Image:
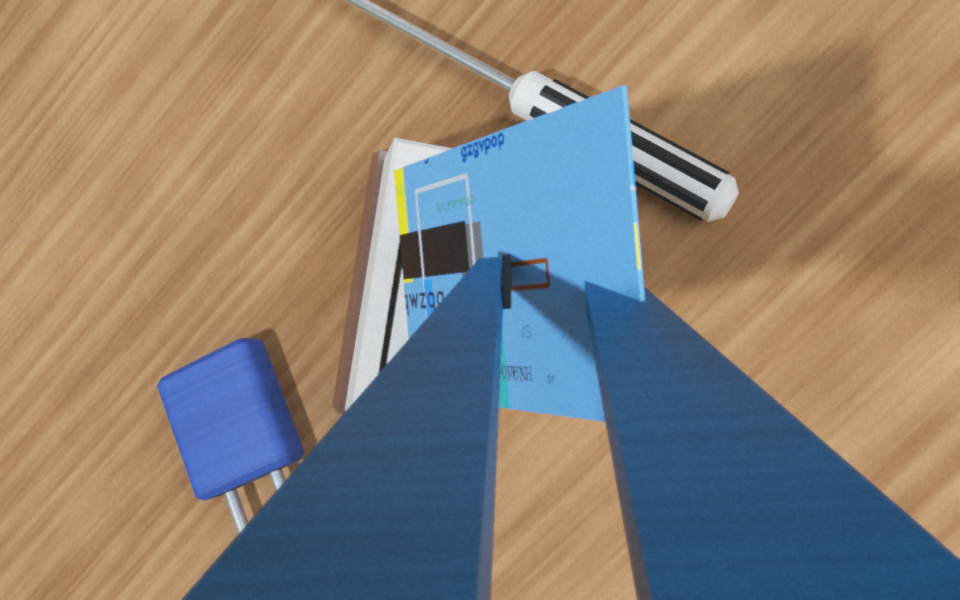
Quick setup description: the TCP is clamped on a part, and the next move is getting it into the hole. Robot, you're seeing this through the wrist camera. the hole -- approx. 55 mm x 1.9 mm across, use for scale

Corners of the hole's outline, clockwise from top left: (408, 186), (415, 188), (383, 384), (376, 383)
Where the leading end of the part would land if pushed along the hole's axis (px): (396, 280)

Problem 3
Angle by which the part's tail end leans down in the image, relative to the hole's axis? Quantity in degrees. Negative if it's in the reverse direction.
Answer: -3.9

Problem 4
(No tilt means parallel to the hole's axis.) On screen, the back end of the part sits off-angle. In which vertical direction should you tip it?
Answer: Down

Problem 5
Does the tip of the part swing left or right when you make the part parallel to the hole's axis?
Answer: Right
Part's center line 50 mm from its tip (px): (517, 270)
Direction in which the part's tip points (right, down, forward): [-0.50, 0.03, 0.86]

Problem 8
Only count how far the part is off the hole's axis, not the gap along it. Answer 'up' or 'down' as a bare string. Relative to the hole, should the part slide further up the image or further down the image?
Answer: down
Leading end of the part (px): (404, 283)
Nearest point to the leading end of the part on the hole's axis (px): (404, 289)

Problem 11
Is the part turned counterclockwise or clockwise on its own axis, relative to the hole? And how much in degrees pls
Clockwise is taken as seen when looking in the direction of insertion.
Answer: Counterclockwise, 13.5°
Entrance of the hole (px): (395, 285)
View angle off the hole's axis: 4.2°
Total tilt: 21.3°
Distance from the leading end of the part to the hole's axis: 0.0015 m
